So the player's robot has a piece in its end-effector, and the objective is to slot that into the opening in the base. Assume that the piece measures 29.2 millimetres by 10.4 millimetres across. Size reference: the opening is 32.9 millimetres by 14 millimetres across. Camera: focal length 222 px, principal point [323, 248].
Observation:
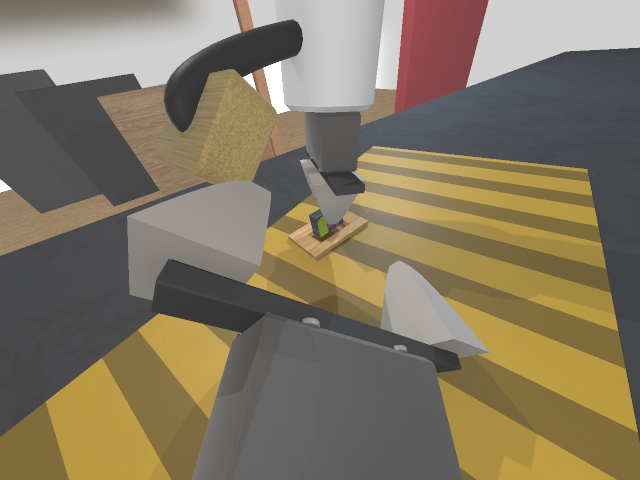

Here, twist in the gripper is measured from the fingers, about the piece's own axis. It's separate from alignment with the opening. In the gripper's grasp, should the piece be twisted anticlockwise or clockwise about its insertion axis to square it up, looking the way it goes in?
Clockwise

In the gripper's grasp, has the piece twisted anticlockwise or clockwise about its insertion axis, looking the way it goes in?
Anticlockwise

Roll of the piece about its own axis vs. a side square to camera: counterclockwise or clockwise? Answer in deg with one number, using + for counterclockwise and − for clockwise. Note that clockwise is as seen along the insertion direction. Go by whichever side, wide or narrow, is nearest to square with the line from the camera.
+35.9

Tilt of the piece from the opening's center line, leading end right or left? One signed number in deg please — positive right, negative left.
+3.1

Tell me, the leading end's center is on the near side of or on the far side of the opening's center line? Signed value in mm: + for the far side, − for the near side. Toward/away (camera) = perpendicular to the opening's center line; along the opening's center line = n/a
+0.8

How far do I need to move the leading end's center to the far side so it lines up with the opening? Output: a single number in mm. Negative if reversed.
-0.8

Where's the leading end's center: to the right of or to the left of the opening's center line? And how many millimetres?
0.4 mm left
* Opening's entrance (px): [329, 229]
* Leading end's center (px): [328, 228]
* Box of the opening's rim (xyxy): [311, 218, 346, 241]
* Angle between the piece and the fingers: 9.8 degrees
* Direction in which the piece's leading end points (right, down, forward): [0.17, 0.76, 0.62]
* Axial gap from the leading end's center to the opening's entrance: 0.6 mm
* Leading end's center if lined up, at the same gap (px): [329, 228]
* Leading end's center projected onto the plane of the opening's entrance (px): [328, 228]
